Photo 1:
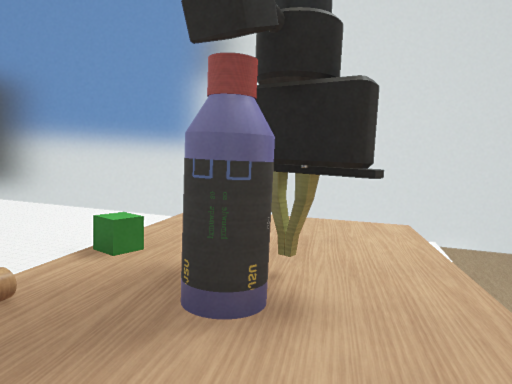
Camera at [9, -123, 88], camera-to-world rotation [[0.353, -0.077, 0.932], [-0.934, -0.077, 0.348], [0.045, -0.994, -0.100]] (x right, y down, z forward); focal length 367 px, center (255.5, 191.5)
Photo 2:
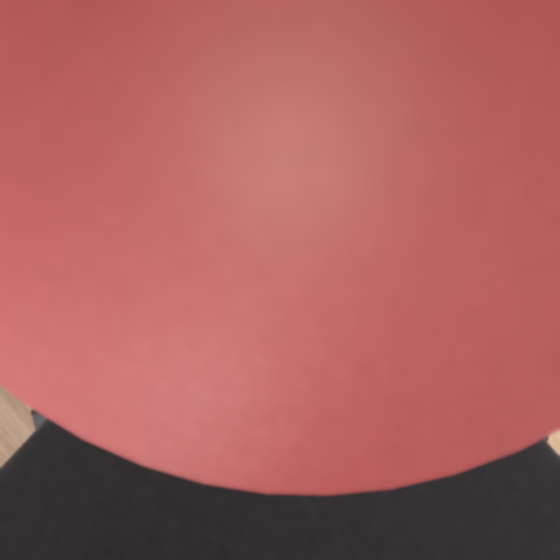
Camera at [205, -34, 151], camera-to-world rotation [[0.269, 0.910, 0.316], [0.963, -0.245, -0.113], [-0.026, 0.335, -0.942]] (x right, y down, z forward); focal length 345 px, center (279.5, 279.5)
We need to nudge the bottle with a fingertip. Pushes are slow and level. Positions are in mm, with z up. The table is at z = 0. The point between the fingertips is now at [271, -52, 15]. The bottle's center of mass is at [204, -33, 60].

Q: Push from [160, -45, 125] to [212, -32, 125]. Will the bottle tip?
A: Yes.
